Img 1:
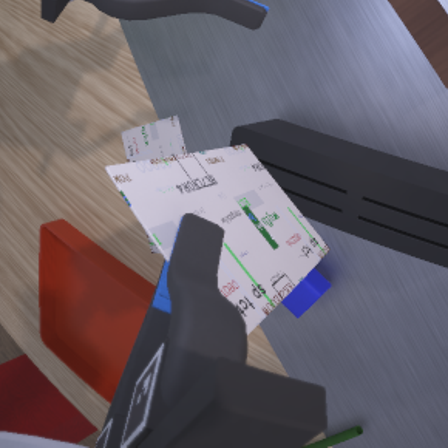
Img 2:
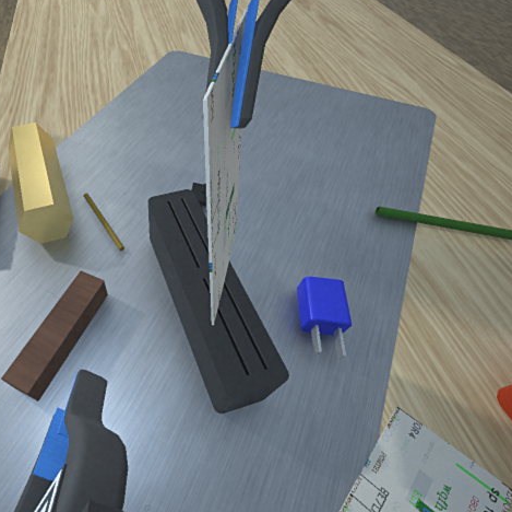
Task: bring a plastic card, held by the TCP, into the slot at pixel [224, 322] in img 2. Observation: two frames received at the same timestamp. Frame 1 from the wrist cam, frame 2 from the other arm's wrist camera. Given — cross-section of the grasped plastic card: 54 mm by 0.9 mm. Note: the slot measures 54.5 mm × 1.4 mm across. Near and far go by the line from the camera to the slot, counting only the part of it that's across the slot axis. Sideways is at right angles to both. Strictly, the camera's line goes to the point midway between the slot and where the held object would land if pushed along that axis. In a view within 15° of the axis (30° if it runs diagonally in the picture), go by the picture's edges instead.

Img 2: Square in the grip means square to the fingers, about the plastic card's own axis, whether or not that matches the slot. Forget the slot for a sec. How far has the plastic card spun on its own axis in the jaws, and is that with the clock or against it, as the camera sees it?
13 degrees with the clock

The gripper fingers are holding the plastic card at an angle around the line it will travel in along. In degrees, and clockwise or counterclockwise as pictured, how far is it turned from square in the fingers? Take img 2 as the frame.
13 degrees, clockwise

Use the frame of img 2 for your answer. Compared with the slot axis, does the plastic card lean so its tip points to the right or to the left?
right

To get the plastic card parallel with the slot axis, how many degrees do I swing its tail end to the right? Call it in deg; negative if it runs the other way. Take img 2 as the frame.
10

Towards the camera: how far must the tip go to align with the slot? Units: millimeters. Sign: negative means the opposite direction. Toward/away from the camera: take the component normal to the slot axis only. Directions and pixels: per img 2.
9.7

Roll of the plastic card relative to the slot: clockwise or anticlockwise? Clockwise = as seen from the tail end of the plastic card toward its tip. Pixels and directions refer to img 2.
clockwise

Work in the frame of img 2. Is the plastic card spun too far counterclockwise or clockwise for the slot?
Clockwise

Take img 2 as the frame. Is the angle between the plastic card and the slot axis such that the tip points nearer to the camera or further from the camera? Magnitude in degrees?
2° nearer

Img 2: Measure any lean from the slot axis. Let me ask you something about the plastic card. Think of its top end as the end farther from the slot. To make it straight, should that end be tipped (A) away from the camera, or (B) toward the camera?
B
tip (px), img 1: (286, 197)
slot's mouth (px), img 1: (291, 173)
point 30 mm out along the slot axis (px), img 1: (256, 187)
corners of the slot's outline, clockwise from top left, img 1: (243, 153), (344, 190), (343, 193), (243, 156)
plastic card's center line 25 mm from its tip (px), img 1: (262, 209)
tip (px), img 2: (225, 273)
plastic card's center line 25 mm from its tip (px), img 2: (225, 233)
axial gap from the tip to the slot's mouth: 25.6 mm
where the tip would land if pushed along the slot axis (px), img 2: (216, 301)
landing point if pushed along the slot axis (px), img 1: (314, 183)
